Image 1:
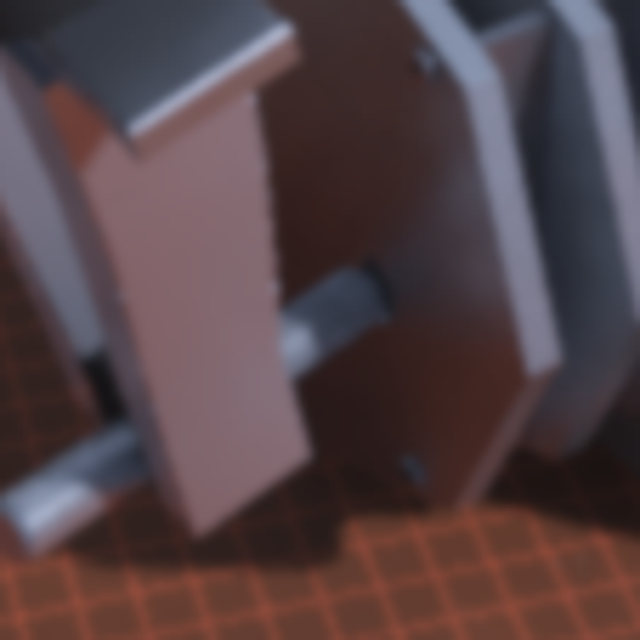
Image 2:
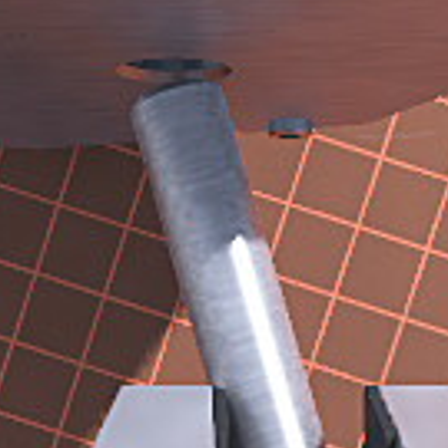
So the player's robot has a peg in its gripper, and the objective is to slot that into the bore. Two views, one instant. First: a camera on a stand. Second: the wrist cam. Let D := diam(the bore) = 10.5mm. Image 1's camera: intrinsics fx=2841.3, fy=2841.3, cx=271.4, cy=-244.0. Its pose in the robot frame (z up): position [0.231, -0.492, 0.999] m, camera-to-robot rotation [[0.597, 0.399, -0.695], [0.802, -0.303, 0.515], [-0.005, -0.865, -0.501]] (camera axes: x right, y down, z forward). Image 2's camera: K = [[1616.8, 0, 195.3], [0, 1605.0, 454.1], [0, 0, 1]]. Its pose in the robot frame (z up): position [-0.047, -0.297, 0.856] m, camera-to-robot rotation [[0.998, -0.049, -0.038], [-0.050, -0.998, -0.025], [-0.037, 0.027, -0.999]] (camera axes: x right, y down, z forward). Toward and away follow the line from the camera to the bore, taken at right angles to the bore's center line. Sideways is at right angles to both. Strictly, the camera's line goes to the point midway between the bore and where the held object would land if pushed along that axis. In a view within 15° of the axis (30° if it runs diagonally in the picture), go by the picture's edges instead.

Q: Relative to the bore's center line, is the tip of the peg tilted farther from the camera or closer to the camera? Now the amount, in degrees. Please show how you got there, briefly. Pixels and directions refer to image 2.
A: If it were straight, the peg would be seen about 79° from end-on
It's seen about 72° from end-on
Its rear end leans 79 - 72 = 7° closer to the camera, so its tip points farther from the camera
Answer: farther, 7°
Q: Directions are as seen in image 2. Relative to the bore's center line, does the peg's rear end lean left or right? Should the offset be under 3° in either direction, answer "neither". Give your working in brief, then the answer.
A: Tip at (173, 93)
30 mm back along its center line: (250, 359)
If it were straight, that would be at (173, 372)
The difference has a component of 76.2 px right
At about 9.42 px/mm, that's 76.2 / 9.42 = 8.1 mm
Its rear end leans asin(8.1 / 30) = 16° that way, so its tip points left
Answer: right
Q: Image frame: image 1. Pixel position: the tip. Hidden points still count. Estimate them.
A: (361, 293)
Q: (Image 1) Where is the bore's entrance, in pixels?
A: (373, 288)
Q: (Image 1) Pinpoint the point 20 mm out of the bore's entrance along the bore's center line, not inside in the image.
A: (274, 333)
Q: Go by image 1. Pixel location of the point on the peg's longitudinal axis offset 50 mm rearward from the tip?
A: (162, 429)
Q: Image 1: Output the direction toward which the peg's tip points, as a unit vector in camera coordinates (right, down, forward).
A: [0.64, -0.28, 0.71]
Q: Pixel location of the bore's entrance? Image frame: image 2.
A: (173, 71)
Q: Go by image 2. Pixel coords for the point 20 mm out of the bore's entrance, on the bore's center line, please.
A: (173, 257)
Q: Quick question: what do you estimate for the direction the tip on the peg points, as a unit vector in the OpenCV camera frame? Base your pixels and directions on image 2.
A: [-0.27, -0.96, 0.10]
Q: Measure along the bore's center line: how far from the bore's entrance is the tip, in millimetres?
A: 2.4 mm
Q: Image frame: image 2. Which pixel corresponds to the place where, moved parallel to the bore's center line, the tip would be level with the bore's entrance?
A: (173, 71)
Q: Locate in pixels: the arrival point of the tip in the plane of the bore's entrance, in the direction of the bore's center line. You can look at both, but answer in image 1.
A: (373, 288)
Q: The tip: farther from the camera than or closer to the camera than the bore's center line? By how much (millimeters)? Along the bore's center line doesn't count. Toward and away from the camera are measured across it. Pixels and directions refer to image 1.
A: 0.0 mm
